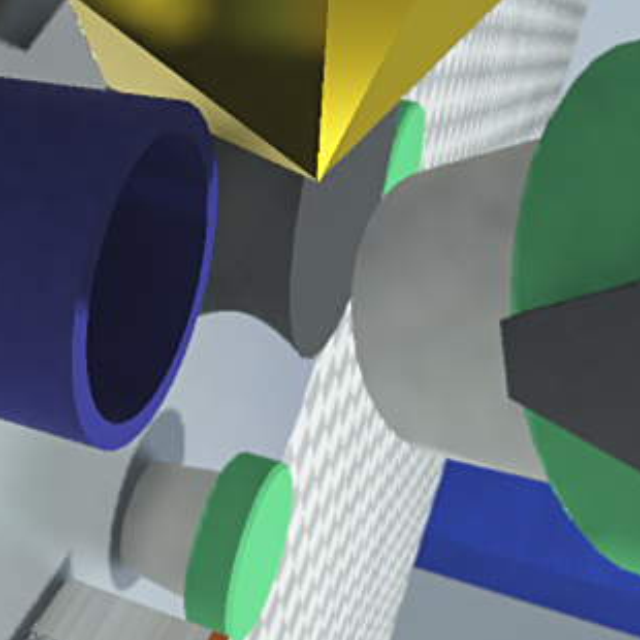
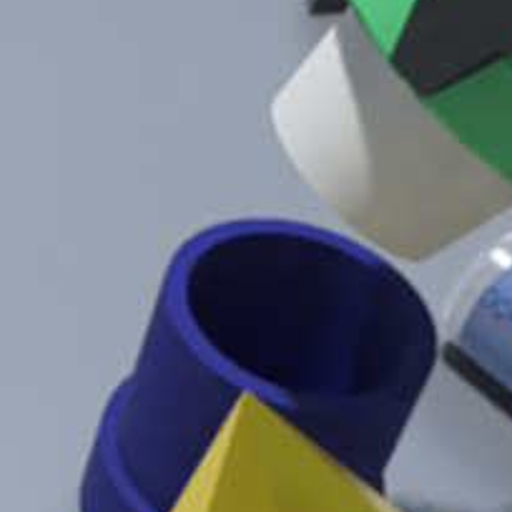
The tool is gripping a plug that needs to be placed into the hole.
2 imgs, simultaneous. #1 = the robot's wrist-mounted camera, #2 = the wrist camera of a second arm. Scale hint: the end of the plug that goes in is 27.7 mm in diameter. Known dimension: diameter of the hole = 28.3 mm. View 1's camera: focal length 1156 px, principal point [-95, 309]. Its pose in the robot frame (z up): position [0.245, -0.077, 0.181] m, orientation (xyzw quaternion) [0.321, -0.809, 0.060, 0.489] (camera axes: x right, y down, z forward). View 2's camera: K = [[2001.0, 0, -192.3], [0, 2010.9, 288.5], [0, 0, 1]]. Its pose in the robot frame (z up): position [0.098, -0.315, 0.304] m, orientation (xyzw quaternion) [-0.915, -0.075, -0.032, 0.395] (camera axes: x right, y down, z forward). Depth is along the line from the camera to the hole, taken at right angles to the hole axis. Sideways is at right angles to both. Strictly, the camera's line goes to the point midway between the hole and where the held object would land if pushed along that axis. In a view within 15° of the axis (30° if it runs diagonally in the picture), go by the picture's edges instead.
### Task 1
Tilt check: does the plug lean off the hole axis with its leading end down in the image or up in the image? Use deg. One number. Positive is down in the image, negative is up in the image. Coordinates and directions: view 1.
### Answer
11

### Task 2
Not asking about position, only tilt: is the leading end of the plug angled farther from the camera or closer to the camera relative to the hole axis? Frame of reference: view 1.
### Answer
Farther

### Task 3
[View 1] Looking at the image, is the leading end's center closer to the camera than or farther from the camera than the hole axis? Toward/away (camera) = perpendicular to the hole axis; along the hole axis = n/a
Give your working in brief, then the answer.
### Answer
View 1: leading end at [441, 311], hole at [152, 279]
View 2: leading end at [354, 175], hole at [300, 311]
Let g be the gap along the axis, d the offset away from view 1's camera, and s the offset downward in view 1
s ≈ -2.5 mm
In view 1 it looks 24.2 mm out along the axis: 0.94 g + 0.34 d = 24.2
In view 2 it looks 16.1 mm out along the axis: 0.76 g - 0.51 d + 0.4 s = 16.1
Solving: g = 24.6 mm, d = 3.1 mm
Answer: Farther
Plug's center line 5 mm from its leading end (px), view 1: [497, 310]
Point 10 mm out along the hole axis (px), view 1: [257, 301]
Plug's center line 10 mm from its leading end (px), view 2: [421, 115]
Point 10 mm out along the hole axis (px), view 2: [325, 250]
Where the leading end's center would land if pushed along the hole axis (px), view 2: [291, 331]
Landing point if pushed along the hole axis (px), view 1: [169, 256]

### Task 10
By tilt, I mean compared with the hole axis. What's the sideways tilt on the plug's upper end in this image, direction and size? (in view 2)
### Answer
Right, 25°
